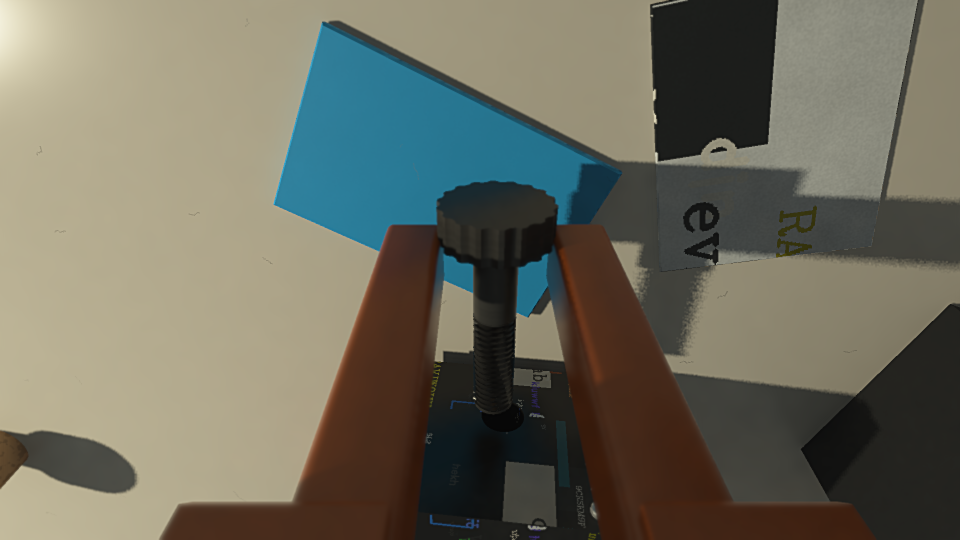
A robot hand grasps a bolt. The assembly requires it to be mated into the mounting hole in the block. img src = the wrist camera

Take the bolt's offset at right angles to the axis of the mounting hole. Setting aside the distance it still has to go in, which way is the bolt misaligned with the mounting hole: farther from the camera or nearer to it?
Nearer
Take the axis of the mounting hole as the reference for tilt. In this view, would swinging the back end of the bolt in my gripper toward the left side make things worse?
Yes
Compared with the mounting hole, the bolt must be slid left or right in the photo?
Right
